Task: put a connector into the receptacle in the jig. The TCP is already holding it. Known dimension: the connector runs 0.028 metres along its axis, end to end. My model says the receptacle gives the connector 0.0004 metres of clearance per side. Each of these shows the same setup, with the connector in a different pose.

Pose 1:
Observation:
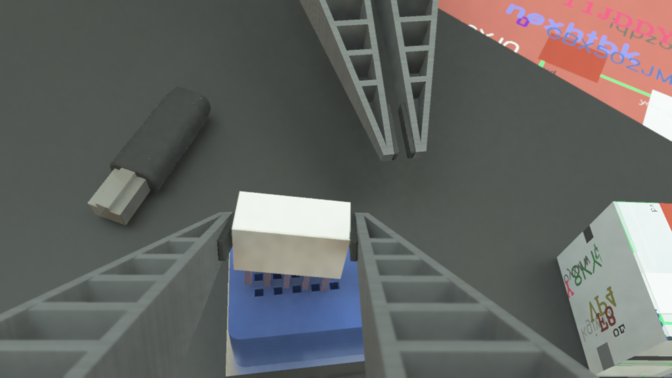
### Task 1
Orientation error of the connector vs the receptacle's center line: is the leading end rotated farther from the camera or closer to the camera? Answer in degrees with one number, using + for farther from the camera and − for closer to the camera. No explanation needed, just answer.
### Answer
6

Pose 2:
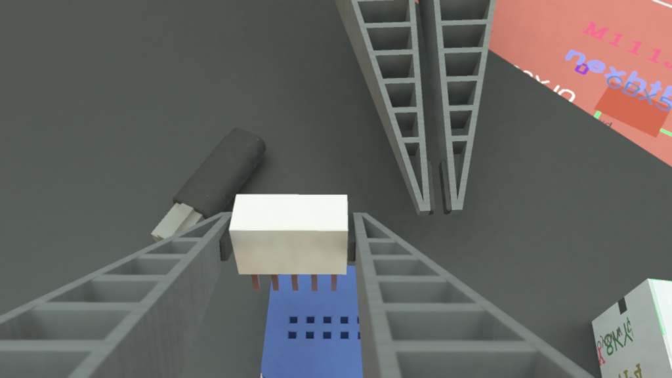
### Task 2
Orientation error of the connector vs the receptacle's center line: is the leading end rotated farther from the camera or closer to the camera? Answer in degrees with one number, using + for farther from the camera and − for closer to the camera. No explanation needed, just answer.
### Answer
2

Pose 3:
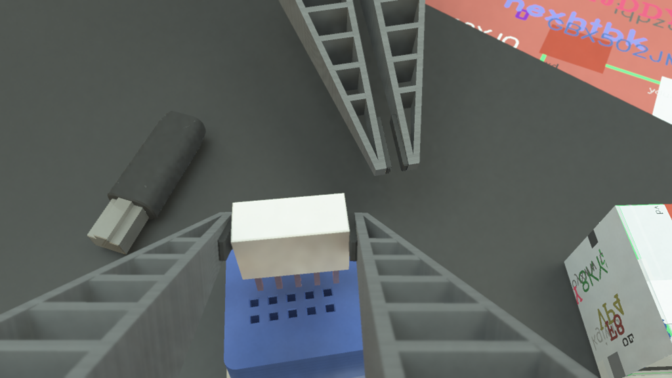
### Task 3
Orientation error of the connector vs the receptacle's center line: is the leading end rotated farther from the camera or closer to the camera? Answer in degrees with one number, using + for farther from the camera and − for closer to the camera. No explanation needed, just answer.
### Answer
7
